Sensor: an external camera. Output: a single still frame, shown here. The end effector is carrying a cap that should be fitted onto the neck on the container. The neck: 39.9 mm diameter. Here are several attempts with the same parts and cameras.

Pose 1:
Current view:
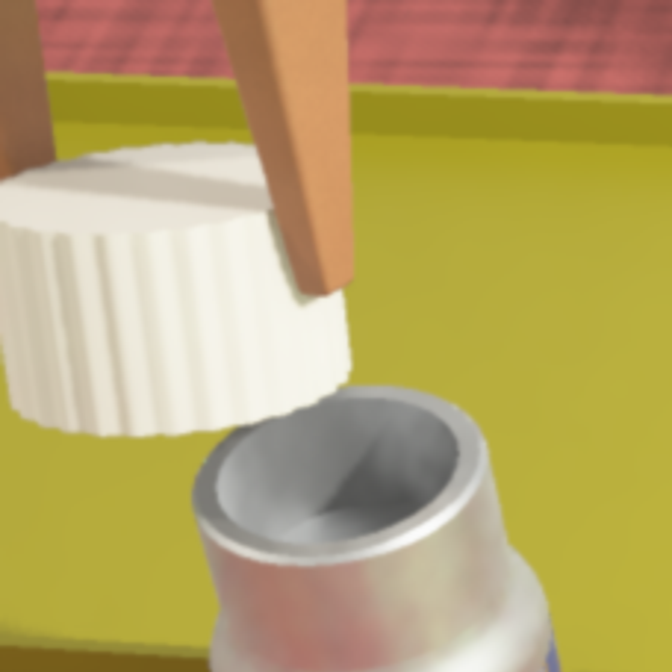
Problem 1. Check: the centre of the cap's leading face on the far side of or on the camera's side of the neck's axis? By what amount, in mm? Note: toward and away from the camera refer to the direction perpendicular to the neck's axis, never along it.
far side, 15 mm
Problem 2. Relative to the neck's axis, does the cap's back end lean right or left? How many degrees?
right, 7 degrees

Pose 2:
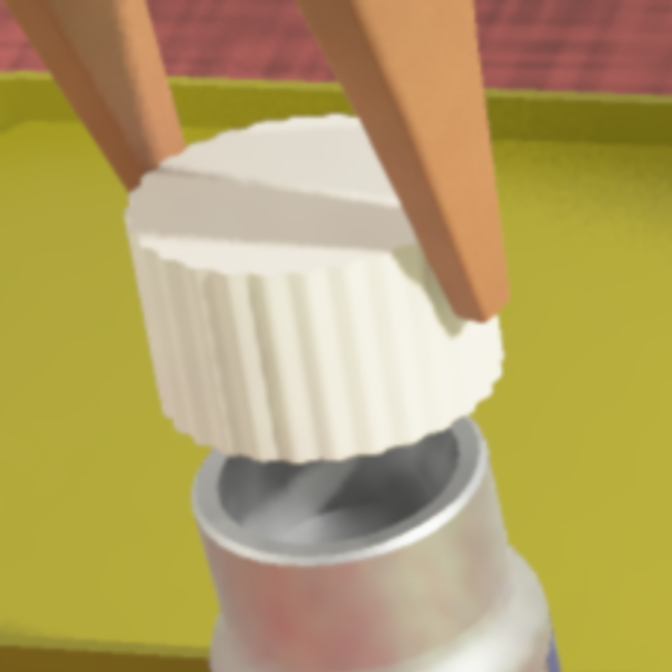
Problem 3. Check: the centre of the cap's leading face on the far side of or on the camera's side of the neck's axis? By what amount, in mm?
far side, 2 mm
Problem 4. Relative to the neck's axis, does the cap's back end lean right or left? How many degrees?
right, 4 degrees

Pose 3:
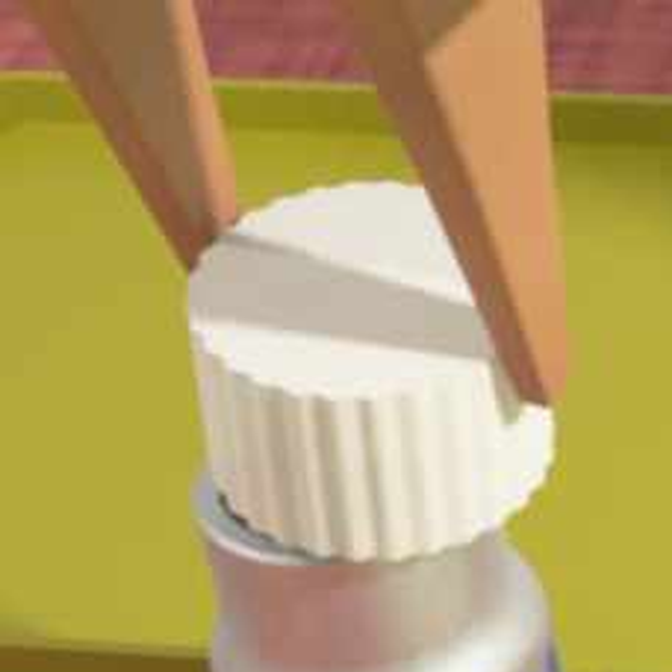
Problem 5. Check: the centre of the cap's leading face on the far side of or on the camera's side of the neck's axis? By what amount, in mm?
camera's side, 4 mm
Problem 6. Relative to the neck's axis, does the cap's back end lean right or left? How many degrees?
right, 5 degrees
